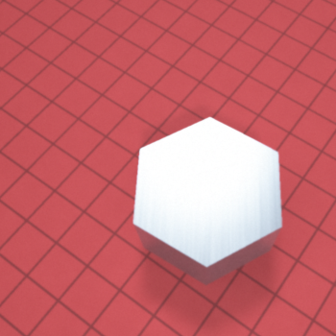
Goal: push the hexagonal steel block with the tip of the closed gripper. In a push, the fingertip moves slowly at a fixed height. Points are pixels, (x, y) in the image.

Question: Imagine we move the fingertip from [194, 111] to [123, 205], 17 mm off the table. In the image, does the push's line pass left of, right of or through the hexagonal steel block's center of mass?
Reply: Left of it

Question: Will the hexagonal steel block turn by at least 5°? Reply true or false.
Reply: true
